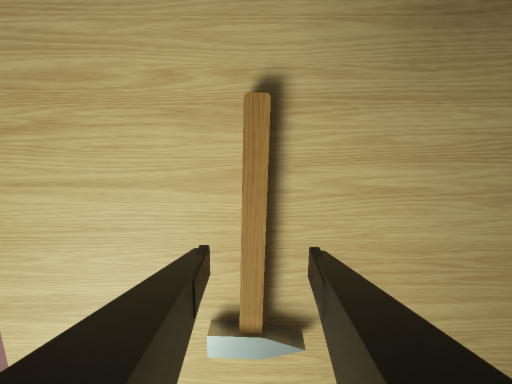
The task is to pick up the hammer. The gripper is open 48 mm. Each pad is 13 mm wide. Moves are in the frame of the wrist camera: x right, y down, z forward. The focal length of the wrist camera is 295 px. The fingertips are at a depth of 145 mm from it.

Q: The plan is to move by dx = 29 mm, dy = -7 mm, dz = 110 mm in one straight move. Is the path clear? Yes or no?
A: Yes
